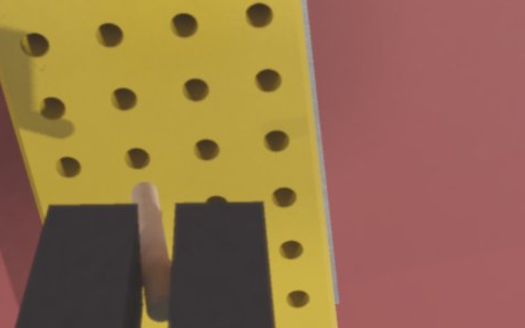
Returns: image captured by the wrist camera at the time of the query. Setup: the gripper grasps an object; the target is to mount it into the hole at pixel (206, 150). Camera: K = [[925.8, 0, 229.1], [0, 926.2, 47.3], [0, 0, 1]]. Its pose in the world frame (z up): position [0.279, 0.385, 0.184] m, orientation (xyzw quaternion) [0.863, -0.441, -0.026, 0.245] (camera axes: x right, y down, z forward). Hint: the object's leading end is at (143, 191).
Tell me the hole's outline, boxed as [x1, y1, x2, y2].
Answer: [193, 139, 219, 160]

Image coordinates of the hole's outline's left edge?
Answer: (193, 149)

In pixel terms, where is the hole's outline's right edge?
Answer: (219, 150)

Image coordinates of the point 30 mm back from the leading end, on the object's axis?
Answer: (158, 287)

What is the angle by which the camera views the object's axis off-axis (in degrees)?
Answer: 29°

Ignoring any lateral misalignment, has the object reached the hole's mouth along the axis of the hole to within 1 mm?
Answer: No

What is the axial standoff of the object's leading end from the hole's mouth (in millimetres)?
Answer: 16.9 mm

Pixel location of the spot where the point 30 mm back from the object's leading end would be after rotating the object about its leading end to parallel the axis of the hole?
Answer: (131, 309)

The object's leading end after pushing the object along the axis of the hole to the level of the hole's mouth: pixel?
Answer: (149, 140)

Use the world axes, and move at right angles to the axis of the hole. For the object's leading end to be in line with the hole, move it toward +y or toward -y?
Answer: -y

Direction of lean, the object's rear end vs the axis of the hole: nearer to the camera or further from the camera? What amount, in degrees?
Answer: Nearer, 8°

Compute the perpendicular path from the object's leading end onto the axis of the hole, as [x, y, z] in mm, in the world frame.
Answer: [4.9, -10.4, 1.7]

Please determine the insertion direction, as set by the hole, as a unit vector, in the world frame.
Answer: [0.11, -0.11, -0.99]

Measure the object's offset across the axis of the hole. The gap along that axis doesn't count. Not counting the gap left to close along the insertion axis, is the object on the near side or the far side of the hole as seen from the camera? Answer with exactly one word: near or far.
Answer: near

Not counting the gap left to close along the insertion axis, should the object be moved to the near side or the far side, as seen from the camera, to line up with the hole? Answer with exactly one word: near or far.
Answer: far
